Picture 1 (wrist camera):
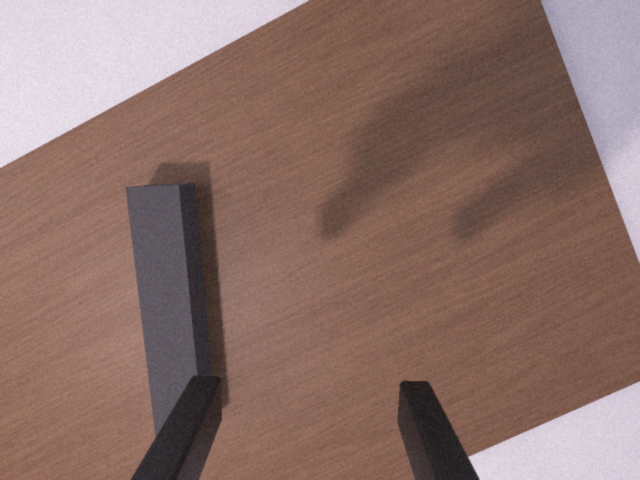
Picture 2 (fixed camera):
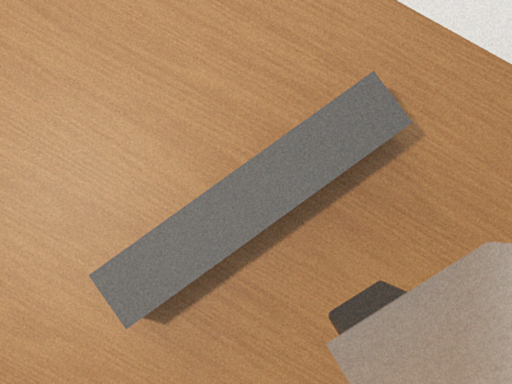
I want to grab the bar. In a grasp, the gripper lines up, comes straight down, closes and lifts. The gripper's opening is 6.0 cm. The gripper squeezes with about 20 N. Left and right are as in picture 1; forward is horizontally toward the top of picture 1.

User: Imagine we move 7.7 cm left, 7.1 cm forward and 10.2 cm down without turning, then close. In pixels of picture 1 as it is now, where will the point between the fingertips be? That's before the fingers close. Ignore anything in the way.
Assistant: [174, 181]

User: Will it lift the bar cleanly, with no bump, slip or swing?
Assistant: Yes

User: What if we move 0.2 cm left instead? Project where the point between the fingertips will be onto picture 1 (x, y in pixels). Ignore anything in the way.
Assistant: [305, 399]

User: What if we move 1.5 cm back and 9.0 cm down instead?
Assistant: [313, 335]

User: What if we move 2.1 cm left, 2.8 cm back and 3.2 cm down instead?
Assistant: [264, 418]

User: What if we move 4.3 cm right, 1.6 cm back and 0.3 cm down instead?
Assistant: [432, 435]
